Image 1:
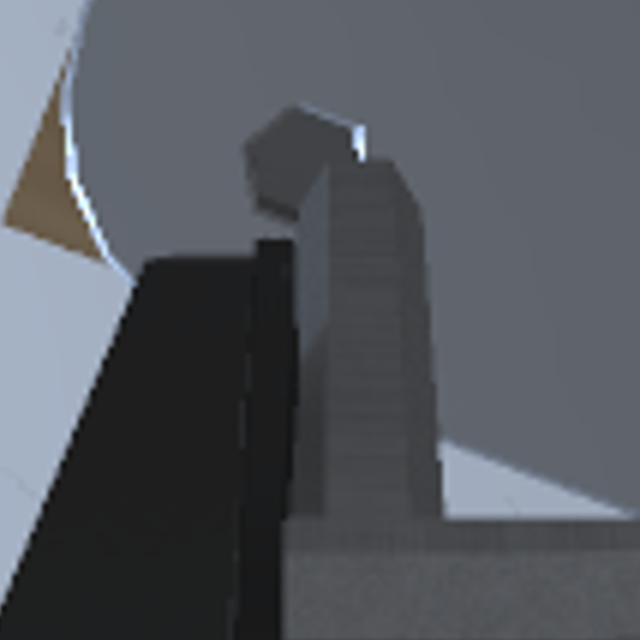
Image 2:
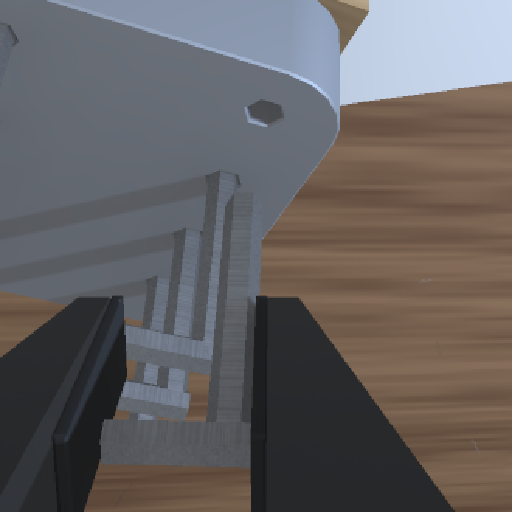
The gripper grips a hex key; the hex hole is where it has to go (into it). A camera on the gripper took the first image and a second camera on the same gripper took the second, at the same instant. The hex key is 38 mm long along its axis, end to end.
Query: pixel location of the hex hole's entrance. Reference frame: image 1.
(306, 169)

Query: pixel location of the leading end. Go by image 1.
(359, 208)

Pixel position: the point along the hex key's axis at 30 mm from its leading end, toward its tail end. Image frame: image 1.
(366, 524)

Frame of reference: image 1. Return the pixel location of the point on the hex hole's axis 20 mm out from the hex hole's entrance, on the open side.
(313, 221)

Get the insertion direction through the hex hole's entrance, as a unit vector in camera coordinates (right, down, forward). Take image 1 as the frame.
[-0.04, 0.00, 1.00]

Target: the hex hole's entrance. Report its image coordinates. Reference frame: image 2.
(264, 113)

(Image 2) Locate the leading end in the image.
(244, 203)

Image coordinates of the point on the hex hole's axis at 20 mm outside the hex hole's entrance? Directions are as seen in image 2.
(257, 233)

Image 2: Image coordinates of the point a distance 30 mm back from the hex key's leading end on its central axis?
(231, 398)

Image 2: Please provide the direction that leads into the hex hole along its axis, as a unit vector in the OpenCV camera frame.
[0.04, -0.81, 0.59]

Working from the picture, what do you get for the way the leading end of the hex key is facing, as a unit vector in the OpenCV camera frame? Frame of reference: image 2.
[0.02, -0.66, 0.75]

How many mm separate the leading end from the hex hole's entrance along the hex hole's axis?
15.4 mm

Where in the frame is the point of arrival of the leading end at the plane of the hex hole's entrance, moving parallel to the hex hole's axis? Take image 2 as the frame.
(251, 113)

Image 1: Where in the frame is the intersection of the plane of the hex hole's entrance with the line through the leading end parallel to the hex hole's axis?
(349, 169)

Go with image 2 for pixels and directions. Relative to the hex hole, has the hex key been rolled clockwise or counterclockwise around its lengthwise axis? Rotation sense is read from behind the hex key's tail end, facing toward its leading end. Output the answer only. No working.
counterclockwise

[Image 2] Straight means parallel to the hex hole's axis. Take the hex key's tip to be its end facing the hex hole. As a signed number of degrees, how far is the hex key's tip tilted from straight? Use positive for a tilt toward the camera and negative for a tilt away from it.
-13°

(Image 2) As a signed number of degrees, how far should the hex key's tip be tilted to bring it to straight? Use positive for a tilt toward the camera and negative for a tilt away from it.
+13°

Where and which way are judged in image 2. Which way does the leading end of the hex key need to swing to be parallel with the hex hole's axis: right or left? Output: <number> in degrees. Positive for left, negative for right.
-1

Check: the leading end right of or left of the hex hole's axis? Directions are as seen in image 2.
left

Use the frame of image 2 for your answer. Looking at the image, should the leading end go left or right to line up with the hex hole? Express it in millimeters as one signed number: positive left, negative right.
-1.9

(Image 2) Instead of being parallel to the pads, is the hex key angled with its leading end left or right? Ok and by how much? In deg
right, 1°
